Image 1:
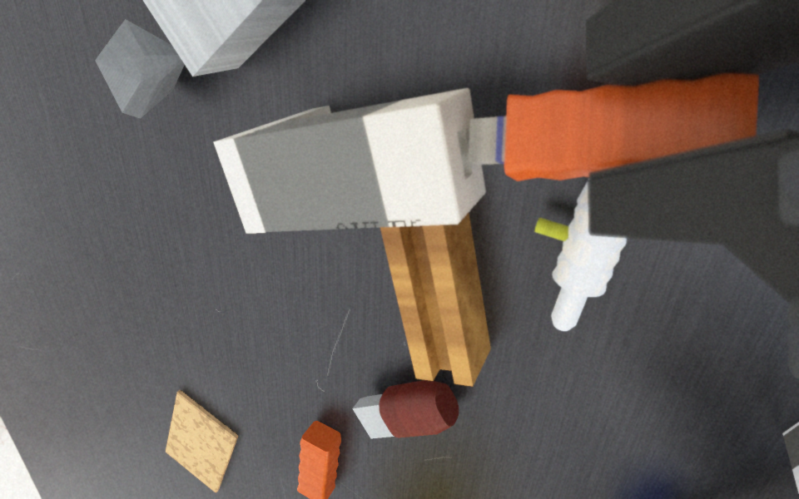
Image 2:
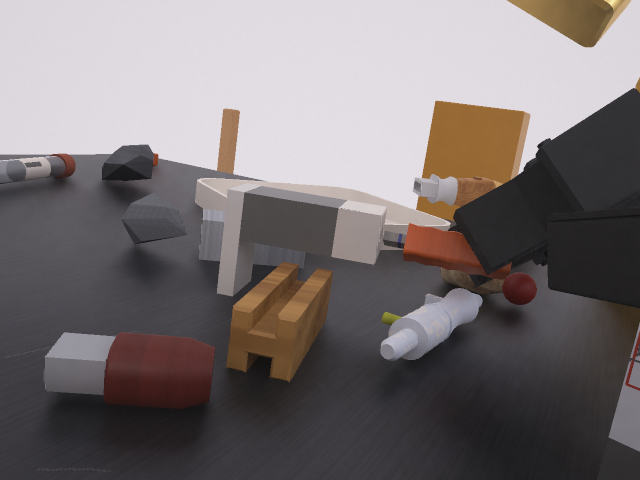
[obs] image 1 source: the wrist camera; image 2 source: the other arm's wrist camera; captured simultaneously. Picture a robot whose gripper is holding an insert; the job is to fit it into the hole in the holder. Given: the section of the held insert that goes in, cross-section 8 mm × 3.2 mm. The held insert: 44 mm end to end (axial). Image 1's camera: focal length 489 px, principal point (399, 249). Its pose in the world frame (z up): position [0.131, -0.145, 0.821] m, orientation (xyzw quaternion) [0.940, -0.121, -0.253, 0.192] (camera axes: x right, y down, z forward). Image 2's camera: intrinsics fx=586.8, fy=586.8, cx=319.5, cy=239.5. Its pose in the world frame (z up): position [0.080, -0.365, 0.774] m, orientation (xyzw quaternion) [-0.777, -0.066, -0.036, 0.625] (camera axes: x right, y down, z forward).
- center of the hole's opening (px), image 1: (465, 153)
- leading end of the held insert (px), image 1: (471, 142)
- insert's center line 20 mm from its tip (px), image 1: (583, 135)
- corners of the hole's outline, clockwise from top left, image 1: (457, 132), (464, 127), (472, 173), (465, 180)
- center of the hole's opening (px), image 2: (381, 234)
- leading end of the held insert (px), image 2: (384, 238)
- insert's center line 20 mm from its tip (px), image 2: (440, 248)
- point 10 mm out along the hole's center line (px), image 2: (409, 239)
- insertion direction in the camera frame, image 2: [-0.97, -0.17, 0.15]
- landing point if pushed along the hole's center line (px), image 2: (381, 237)
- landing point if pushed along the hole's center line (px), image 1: (465, 143)
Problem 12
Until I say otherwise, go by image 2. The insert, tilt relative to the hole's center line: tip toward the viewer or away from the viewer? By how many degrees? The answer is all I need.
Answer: away, 4°
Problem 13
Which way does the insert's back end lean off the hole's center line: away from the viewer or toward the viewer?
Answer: toward
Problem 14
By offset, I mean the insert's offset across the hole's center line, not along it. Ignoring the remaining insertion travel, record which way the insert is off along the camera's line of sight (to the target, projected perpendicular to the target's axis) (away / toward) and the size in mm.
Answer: Away, 2.0 mm
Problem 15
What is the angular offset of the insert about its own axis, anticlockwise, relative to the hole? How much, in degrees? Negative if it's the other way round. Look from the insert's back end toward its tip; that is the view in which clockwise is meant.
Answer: -26
